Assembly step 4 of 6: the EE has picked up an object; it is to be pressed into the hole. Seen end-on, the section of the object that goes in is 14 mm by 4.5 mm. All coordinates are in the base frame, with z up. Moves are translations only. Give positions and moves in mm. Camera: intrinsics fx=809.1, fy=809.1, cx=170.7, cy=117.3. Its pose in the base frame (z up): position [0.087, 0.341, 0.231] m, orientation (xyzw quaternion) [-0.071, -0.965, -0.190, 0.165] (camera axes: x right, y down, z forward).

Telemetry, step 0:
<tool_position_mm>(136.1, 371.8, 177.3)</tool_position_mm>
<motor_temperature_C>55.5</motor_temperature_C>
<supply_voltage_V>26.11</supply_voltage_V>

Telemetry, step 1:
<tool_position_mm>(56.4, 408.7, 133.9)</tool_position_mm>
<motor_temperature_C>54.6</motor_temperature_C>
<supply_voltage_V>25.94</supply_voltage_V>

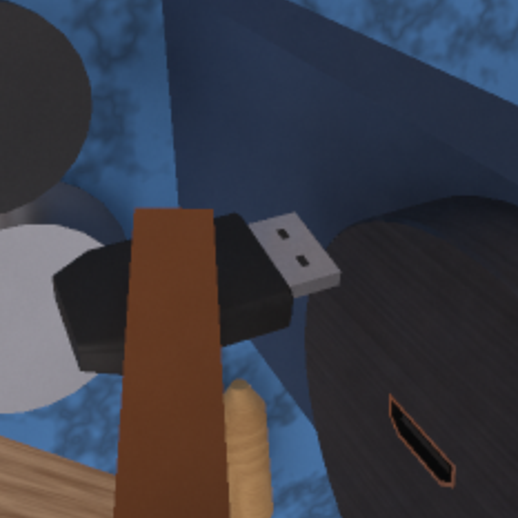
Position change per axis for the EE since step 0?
(-79.7, 36.9, -43.4)
